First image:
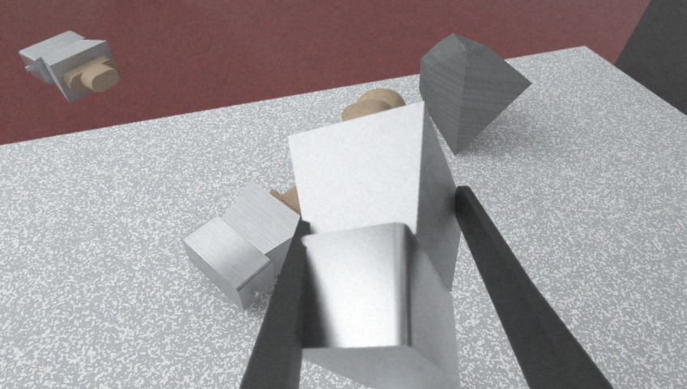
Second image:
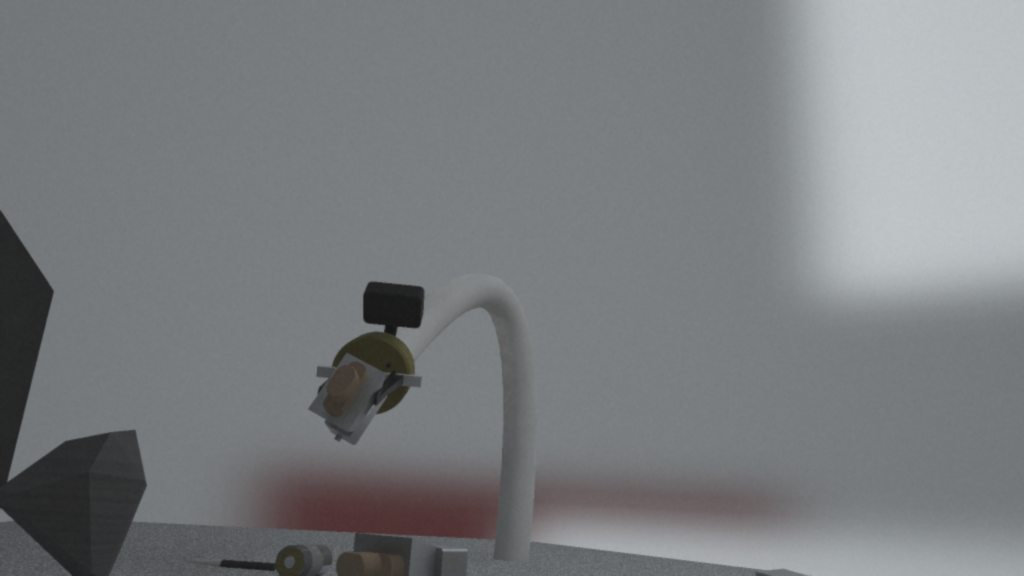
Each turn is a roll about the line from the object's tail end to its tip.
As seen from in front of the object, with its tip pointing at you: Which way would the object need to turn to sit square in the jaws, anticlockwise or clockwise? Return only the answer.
anticlockwise
